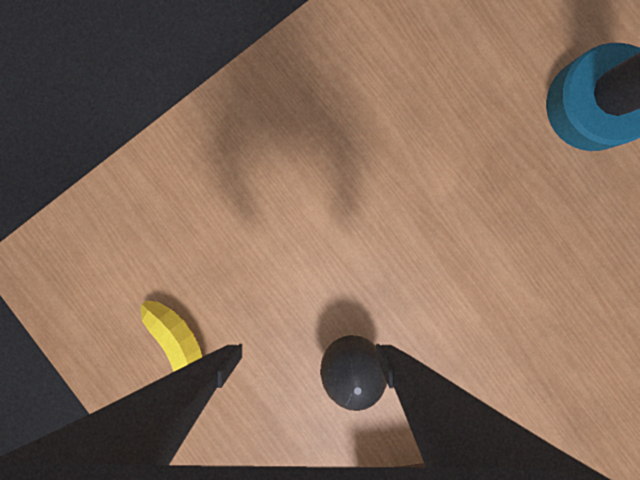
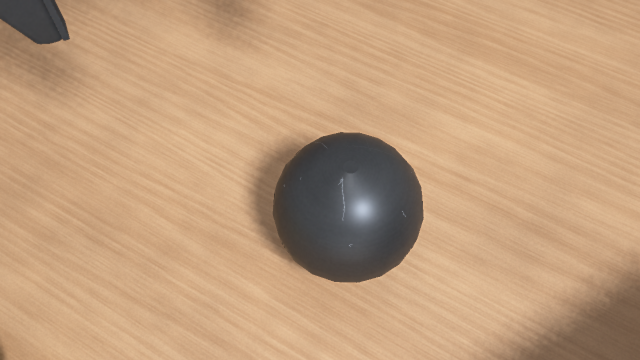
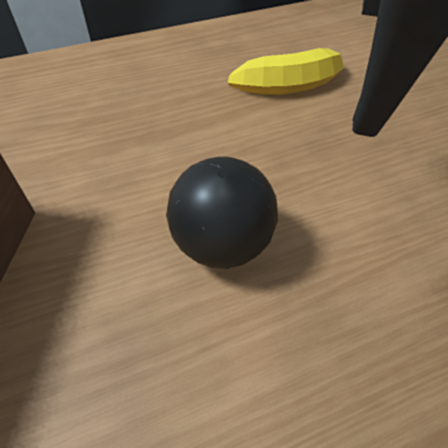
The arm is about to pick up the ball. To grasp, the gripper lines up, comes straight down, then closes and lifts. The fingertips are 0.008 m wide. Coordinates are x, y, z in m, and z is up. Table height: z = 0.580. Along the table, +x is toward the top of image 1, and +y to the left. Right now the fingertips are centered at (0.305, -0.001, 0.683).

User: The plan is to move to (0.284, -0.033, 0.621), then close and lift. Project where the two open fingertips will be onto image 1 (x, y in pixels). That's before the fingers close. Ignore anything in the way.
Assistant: (306, 342) and (400, 342)

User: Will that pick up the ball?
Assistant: No

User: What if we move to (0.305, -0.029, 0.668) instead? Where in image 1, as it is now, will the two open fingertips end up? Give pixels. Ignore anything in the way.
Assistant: (294, 339) and (415, 339)

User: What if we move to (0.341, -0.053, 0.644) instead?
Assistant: (330, 277) and (436, 276)

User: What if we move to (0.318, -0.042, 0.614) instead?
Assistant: (316, 298) and (408, 298)

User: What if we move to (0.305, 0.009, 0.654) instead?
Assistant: (241, 331) and (352, 331)

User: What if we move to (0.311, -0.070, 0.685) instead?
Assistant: (361, 341) and (499, 341)

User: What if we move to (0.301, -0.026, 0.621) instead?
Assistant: (297, 321) and (391, 320)

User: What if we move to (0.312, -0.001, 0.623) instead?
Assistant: (266, 307) and (361, 307)

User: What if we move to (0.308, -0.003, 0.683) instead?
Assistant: (245, 345) and (379, 345)
